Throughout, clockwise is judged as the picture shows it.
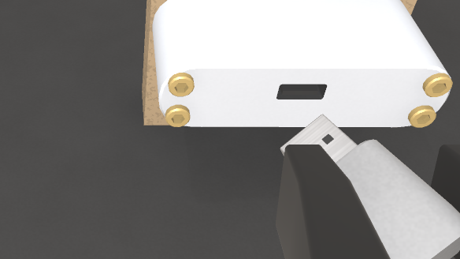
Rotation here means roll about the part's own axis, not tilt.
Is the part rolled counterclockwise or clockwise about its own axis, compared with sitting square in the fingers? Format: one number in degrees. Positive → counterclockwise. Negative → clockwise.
30.2
